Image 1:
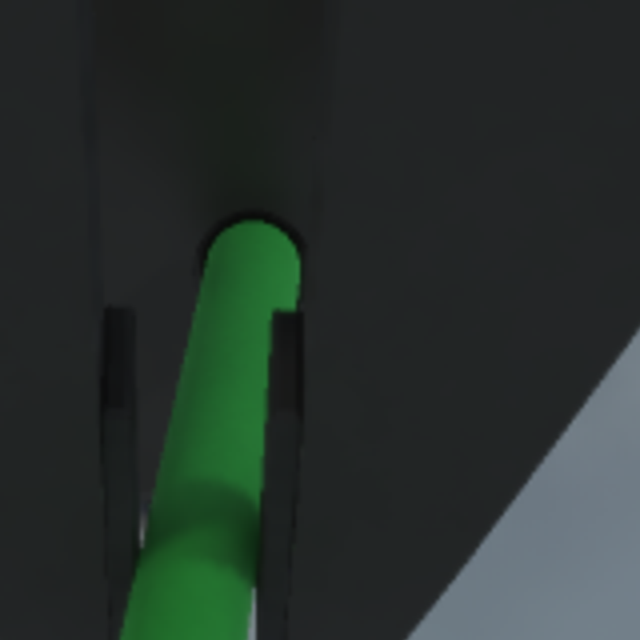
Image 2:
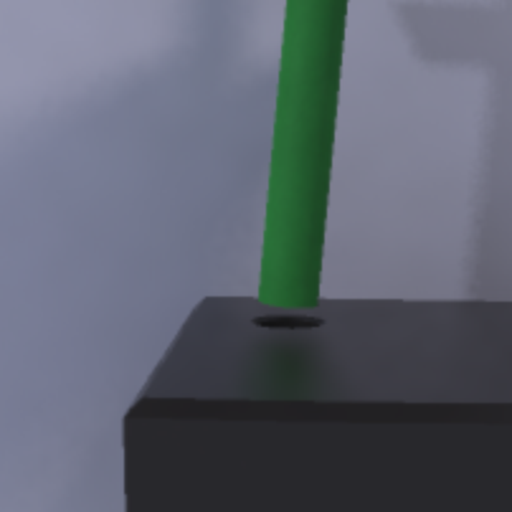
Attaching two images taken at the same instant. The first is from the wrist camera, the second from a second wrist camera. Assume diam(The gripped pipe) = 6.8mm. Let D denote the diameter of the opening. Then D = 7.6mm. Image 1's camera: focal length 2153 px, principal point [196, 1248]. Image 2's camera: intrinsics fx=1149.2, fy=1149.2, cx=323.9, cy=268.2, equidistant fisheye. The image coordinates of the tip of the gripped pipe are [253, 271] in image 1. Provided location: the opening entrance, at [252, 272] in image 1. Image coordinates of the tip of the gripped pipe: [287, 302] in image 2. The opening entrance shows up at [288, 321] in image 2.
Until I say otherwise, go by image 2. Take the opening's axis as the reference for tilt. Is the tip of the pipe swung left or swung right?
It's swung left.
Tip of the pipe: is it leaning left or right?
Left.
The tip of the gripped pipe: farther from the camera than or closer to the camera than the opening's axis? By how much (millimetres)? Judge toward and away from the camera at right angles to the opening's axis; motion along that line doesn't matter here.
Closer, 1.0 mm
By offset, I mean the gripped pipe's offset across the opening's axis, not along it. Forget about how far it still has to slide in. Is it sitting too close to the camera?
Yes
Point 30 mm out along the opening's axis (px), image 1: [256, 456]
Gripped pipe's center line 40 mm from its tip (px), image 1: [204, 529]
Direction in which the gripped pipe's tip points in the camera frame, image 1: [0.09, -0.70, 0.71]
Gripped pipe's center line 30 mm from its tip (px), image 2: [313, 36]
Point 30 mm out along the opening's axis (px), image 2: [292, 57]
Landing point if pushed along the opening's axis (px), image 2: [287, 323]
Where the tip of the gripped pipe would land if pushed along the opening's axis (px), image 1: [252, 258]
